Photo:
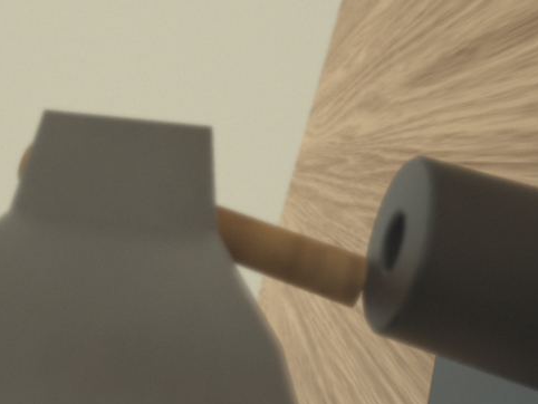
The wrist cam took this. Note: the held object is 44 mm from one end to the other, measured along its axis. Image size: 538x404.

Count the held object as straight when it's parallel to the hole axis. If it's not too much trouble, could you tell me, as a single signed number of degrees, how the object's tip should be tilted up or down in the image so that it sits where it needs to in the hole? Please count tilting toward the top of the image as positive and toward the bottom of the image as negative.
+2°
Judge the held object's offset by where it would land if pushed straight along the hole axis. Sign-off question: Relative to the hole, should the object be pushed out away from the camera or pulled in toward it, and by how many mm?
In toward the camera, 7.6 mm
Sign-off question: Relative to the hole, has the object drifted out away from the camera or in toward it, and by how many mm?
Out away from the camera, 7.6 mm
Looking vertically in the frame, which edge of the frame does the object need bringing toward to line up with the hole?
The top edge
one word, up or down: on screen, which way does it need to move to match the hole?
up
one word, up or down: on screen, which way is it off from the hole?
down
